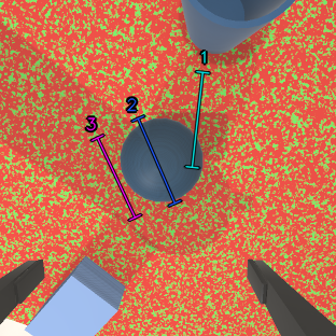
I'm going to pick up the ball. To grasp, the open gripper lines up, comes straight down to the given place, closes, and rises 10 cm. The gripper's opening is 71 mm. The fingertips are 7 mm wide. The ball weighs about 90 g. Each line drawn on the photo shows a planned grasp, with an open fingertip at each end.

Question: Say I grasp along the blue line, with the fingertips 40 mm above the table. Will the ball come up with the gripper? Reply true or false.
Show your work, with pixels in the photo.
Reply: Open fingertips: (138, 118) and (174, 203)
Way in: clear.
The fingers overlap it by 26 mm from their tips.
Width at the pads: 63 mm
Once gripped, the pads press on it about 10° from head-on.
Weight: about 90 g
Center of mass: (161, 161), 3 mm horizontally from the middle of where it's gripped
The pads can hold that.
Answer: true
